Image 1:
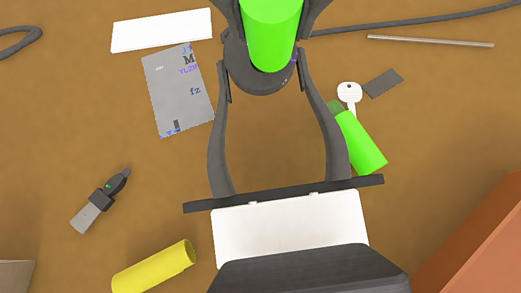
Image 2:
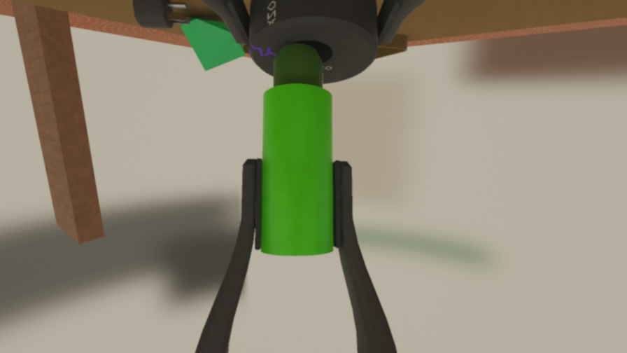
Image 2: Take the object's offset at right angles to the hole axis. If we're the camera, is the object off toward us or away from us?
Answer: toward us
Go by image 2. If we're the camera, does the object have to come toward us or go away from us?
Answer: away from us
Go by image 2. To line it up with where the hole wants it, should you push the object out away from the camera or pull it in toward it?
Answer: Push out
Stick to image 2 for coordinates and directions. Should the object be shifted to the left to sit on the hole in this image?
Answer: No
